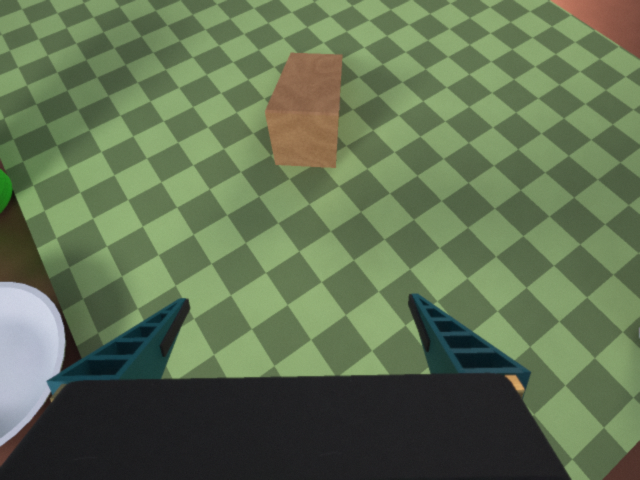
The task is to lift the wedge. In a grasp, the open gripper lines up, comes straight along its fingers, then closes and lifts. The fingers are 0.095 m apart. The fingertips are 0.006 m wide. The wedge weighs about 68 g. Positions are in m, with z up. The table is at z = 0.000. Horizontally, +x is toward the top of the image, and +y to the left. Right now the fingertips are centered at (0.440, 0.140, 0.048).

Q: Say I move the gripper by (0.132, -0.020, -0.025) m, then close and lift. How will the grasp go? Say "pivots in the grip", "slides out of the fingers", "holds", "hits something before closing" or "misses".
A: holds

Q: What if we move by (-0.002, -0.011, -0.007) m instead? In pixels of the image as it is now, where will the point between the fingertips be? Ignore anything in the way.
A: (323, 309)

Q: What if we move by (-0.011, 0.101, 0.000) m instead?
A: (61, 326)

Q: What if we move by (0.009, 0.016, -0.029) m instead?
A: (271, 298)

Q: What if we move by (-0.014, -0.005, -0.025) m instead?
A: (312, 342)

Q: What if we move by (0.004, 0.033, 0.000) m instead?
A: (224, 292)

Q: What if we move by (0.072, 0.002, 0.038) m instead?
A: (293, 109)

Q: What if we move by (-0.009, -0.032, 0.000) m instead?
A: (374, 321)
